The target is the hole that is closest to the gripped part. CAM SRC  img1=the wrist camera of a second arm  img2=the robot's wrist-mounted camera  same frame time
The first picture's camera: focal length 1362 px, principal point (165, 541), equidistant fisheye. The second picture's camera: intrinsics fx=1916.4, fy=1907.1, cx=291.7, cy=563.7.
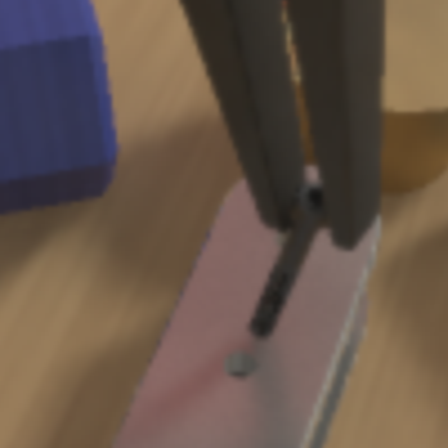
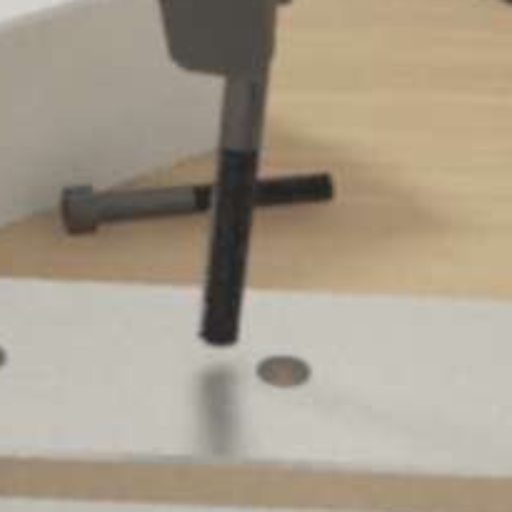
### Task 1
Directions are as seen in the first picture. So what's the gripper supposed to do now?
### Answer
Swing the gripped part's top 11 deg to the left and 7 deg away from the viewer, pivoting on its bottom. Move the gripped part 2 mm to the left and 4 mm toward the viewer. Then guide it straight in.
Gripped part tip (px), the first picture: (260, 328)
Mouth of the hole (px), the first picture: (240, 365)
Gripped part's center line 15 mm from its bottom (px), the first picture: (291, 257)
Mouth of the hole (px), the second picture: (283, 371)
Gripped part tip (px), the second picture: (217, 339)
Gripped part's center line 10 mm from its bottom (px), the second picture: (233, 200)
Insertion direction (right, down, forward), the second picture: [-0.06, 0.75, 0.66]
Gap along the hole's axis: 2 mm
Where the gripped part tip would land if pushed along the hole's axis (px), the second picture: (216, 359)
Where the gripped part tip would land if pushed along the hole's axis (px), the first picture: (260, 337)

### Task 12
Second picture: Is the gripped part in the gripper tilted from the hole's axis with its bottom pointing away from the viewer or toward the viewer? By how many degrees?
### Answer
13 deg toward
